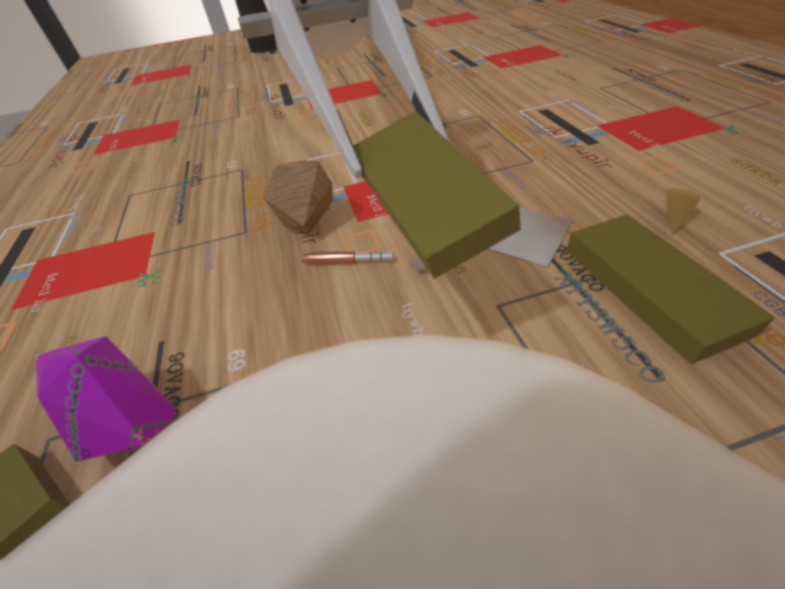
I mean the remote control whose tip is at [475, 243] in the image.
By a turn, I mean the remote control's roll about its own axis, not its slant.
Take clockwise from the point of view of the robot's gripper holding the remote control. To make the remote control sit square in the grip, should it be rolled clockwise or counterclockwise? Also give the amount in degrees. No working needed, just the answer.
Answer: Counterclockwise, 16°
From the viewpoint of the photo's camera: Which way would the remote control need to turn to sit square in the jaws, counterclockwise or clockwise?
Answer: Clockwise
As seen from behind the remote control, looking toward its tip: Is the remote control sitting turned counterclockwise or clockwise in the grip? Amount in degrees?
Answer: Clockwise, 16°
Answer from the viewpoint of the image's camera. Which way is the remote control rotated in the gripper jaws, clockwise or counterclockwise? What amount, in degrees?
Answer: Counterclockwise, 16°
